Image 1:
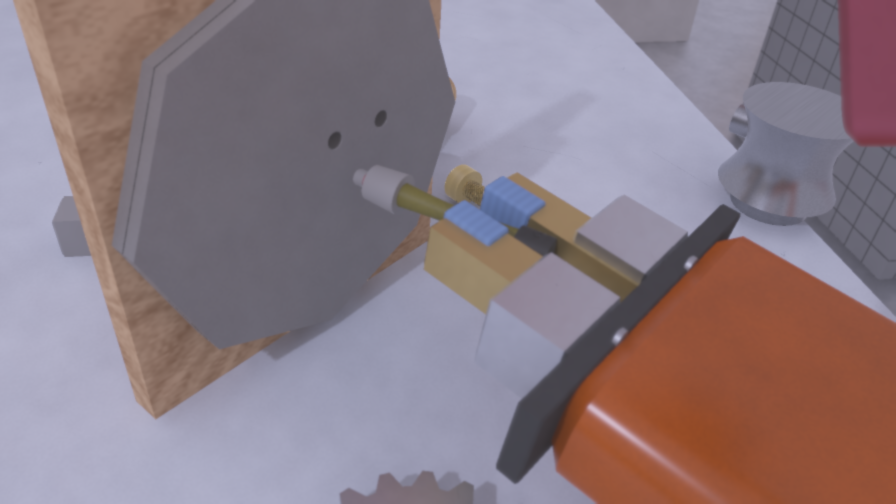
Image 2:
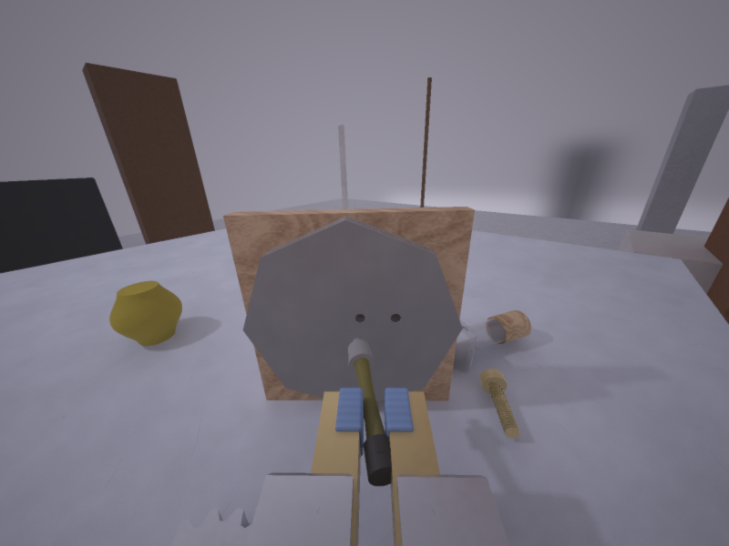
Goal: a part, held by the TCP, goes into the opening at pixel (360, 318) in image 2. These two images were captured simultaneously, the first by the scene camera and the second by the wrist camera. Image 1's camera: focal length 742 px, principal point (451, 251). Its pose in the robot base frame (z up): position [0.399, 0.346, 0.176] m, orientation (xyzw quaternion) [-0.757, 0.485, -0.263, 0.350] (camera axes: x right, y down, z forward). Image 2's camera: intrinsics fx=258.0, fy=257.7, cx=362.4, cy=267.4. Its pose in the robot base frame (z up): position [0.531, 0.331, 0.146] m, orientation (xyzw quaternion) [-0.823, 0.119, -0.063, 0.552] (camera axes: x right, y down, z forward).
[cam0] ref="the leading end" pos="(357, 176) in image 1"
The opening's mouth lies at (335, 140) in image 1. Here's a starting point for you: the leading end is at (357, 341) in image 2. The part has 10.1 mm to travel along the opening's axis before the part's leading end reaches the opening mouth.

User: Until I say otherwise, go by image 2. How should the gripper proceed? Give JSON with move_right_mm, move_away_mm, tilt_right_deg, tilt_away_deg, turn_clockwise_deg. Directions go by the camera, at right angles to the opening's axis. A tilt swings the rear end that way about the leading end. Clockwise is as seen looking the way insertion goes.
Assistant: {"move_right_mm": 0.8, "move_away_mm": -6.6, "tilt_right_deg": -10, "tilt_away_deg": -1, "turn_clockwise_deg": 0}
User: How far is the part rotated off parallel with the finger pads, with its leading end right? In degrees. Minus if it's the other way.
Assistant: -10
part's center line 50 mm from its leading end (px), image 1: (517, 242)
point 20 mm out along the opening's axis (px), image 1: (386, 167)
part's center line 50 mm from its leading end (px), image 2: (377, 444)
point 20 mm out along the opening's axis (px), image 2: (358, 343)
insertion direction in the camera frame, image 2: [0.03, -0.38, 0.92]
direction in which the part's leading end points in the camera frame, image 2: [-0.15, -0.40, 0.90]
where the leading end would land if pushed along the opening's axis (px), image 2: (358, 328)
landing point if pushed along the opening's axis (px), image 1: (332, 162)
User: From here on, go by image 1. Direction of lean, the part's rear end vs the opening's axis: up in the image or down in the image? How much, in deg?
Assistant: up, 5°
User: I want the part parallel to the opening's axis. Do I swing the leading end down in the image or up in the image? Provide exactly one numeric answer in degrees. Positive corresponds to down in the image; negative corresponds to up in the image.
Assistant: -5
